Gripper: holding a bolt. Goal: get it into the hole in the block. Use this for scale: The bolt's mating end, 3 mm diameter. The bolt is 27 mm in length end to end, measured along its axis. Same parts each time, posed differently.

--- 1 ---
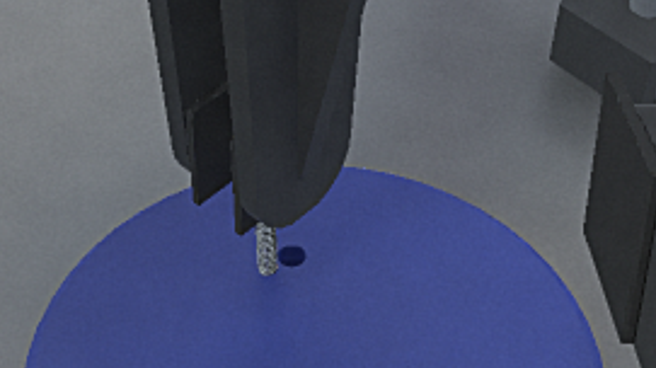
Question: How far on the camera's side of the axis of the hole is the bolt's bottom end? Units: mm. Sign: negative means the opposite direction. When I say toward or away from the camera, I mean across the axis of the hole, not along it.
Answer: 3.6
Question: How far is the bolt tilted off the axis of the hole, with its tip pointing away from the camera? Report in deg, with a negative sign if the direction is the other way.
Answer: 5.1
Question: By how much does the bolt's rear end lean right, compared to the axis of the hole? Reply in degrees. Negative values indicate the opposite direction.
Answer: -1.0

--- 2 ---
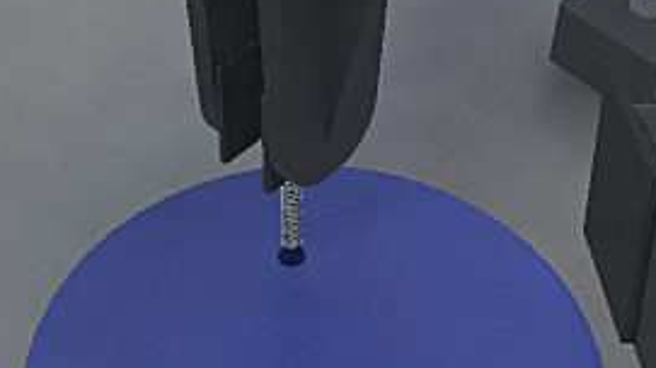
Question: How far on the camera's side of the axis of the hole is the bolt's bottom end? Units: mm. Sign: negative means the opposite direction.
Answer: 0.0
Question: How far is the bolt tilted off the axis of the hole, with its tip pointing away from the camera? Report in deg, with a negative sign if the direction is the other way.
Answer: 0.0
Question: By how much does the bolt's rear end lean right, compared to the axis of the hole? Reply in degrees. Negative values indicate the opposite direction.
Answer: 0.0

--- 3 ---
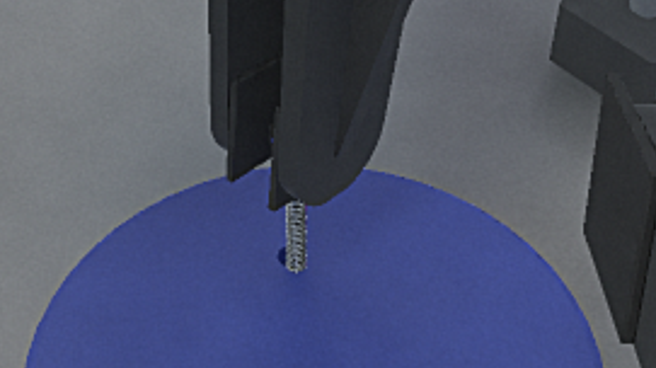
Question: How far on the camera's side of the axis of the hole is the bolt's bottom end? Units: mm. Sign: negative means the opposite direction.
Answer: 2.4
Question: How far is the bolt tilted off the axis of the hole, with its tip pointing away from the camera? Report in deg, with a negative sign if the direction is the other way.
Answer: -2.2
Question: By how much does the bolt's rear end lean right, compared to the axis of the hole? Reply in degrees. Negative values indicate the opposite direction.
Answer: -0.2

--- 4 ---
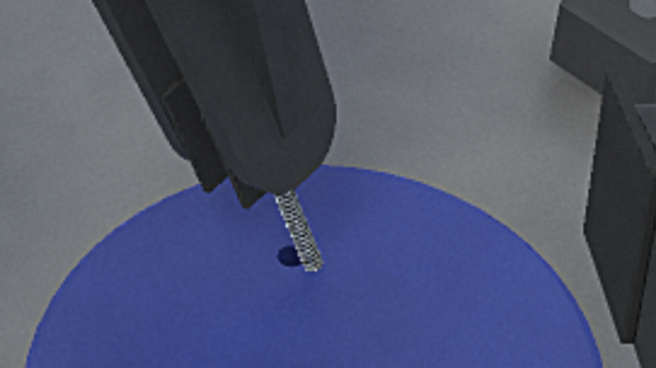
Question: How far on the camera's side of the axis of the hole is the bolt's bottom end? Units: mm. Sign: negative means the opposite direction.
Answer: 3.1
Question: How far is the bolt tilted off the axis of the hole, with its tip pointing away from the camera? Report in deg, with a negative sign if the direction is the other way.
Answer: -8.0
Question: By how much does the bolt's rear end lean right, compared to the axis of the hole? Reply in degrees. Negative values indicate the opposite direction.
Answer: -17.8

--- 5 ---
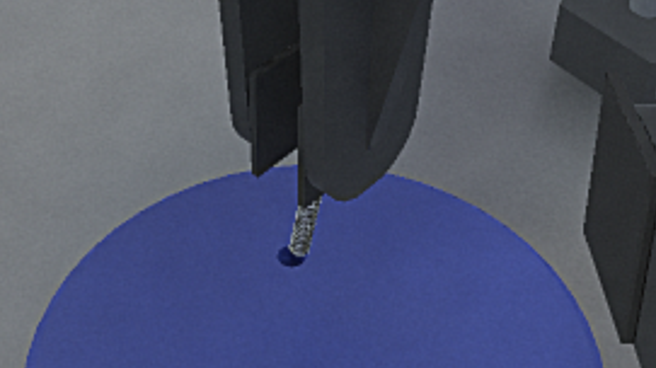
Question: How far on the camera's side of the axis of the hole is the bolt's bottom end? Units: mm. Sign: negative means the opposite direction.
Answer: 6.3
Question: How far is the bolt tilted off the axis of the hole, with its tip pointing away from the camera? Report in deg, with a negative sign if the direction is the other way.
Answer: 2.4
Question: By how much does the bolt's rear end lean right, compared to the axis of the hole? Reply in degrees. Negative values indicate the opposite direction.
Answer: 7.9

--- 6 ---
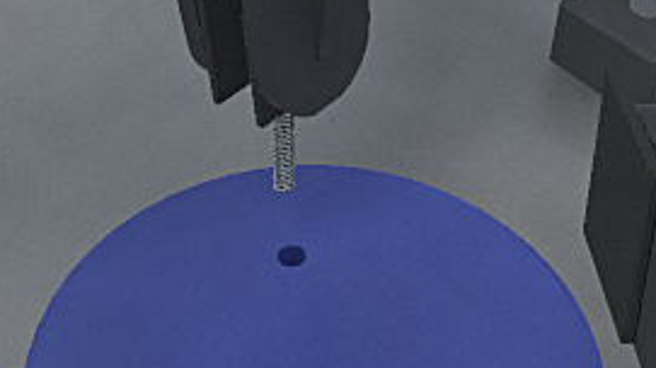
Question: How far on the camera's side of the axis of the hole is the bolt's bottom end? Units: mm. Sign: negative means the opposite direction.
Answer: -1.1
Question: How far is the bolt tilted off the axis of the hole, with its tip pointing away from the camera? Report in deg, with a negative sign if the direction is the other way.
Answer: 0.0
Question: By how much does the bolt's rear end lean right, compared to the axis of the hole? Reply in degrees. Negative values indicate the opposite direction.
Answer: 0.0

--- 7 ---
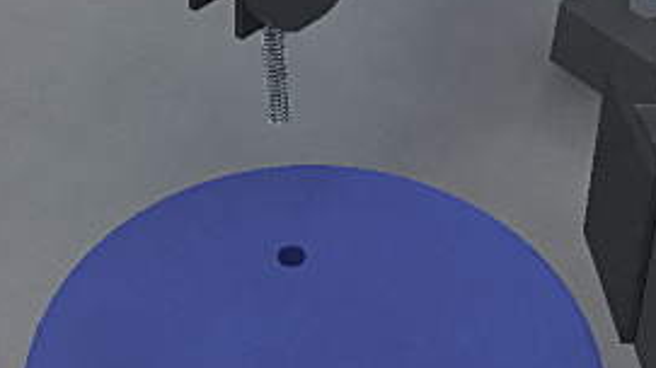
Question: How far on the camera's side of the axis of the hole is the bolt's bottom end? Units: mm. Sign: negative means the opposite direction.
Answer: 0.9
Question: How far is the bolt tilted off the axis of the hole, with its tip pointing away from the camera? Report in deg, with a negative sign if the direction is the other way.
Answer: -2.3
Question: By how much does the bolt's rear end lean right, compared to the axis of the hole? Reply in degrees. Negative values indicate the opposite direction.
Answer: -2.6

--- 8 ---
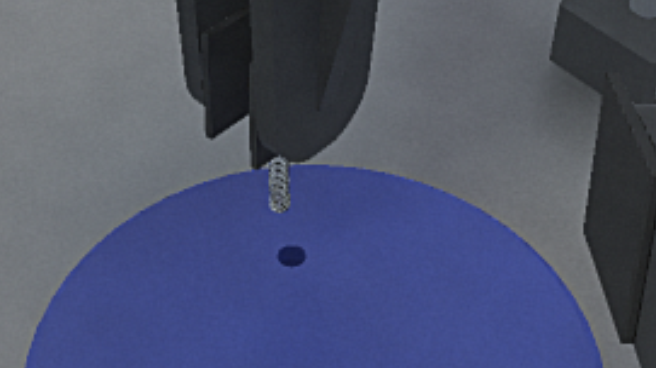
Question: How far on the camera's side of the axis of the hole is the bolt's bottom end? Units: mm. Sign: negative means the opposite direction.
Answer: -0.5
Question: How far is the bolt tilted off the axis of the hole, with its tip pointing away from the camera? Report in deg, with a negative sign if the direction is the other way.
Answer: 8.0
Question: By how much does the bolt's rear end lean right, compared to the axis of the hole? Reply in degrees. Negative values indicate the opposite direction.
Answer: -1.1
